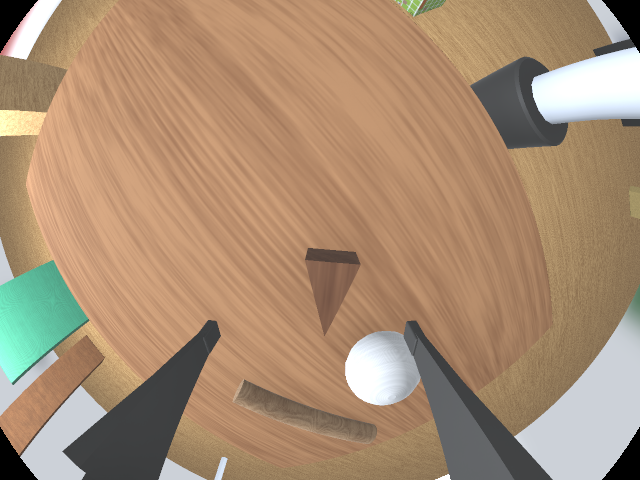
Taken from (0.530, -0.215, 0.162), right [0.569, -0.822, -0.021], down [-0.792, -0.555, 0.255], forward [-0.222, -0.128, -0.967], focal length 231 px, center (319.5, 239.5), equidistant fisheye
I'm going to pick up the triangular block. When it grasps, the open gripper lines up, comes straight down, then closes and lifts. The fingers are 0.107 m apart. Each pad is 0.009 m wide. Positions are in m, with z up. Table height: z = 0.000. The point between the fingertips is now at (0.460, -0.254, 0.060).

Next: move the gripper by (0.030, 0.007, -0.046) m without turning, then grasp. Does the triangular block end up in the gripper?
Yes.
